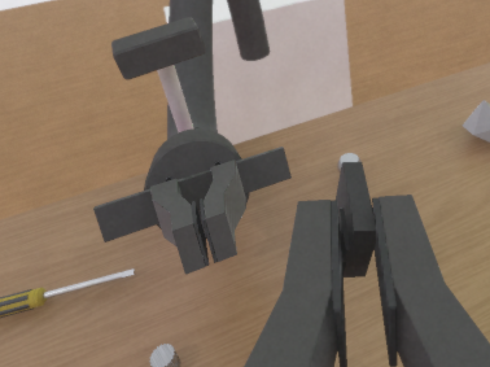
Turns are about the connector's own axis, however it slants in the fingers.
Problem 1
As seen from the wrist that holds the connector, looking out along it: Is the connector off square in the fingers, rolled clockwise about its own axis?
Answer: yes
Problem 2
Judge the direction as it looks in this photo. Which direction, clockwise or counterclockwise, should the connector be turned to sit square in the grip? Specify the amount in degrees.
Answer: 10° counterclockwise
